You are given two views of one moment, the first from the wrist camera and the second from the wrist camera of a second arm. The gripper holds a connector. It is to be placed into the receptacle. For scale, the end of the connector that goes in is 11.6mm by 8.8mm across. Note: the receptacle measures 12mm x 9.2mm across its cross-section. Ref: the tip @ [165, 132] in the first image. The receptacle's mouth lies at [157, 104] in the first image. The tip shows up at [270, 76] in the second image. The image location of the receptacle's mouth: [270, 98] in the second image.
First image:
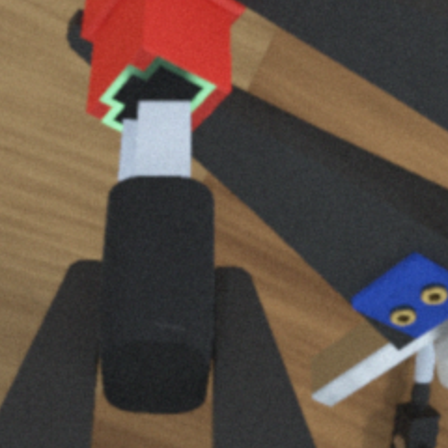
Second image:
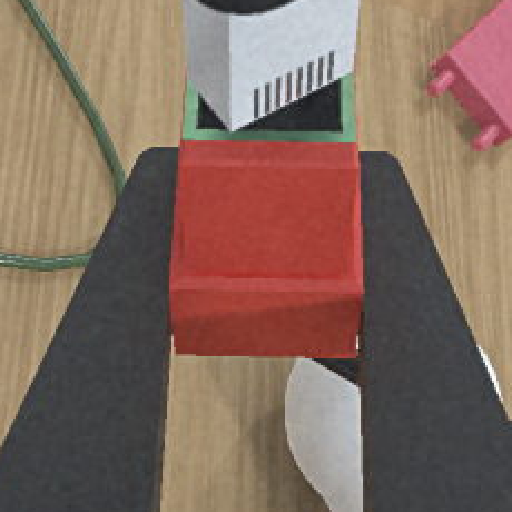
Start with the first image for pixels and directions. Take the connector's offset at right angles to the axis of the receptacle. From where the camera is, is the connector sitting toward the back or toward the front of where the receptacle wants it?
back

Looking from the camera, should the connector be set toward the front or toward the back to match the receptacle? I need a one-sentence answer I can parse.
It should be set toward the front.

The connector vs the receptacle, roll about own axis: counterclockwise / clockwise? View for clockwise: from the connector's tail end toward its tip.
counterclockwise

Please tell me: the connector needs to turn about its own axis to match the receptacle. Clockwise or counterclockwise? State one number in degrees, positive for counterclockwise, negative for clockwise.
-34
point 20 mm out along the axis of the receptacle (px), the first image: [151, 215]
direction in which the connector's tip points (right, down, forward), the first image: [0.04, -0.77, 0.63]
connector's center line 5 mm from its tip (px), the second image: [270, 34]
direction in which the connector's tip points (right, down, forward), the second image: [-0.01, 0.62, 0.79]
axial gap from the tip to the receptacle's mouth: 4.5 mm
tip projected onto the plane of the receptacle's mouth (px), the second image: [269, 112]
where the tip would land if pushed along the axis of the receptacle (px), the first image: [166, 109]
